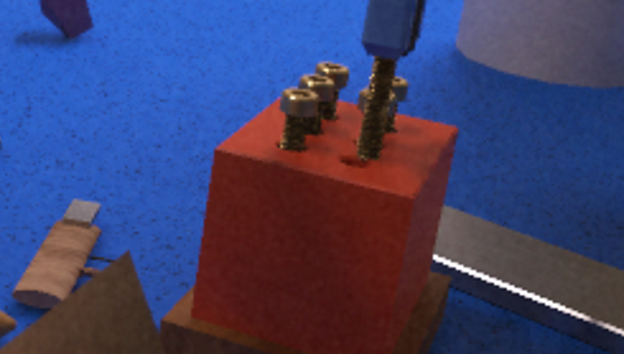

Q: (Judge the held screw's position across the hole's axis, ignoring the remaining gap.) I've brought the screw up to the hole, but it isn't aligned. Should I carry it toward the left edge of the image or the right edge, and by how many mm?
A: The left edge, 2.0 mm
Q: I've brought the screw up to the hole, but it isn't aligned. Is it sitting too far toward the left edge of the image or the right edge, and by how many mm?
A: The right edge, 2.0 mm
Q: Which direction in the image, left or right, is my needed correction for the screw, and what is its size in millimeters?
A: Left, 2.0 mm
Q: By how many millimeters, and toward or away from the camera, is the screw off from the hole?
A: 3.1 mm away from the camera.
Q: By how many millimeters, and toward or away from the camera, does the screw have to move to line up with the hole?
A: 3.1 mm toward the camera.
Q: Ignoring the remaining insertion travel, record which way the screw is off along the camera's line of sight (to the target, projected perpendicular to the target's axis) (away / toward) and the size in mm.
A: Away, 3.1 mm
